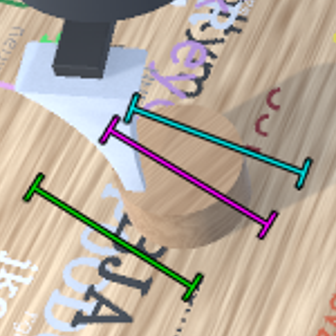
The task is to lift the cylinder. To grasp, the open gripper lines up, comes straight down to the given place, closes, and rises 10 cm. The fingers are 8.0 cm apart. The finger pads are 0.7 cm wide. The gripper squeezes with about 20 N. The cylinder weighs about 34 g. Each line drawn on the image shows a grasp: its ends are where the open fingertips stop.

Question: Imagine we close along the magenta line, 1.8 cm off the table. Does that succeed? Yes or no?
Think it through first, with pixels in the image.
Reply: Open fingertips: [109, 129] and [267, 224]
Way in: clear.
The fingers overlap it by 1.0 cm from their tips.
Width at the pads: 5.0 cm
Once gripped, the pads press on it head-on.
Weight: about 34 g
Center of mass: [183, 176], 0.1 cm horizontally from the middle of where it's gripped
The pads can hold that.
Answer: Yes
